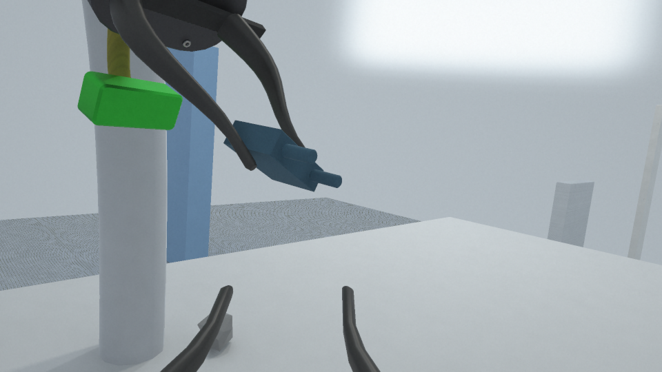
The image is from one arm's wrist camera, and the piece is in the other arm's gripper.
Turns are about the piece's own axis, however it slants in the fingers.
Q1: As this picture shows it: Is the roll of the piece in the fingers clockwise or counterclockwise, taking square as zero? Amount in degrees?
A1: 27.0° clockwise
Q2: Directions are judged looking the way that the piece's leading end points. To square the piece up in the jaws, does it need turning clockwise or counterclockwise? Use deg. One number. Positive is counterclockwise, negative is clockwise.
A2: -27.0
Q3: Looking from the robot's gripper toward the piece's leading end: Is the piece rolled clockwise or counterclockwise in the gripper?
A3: Counterclockwise
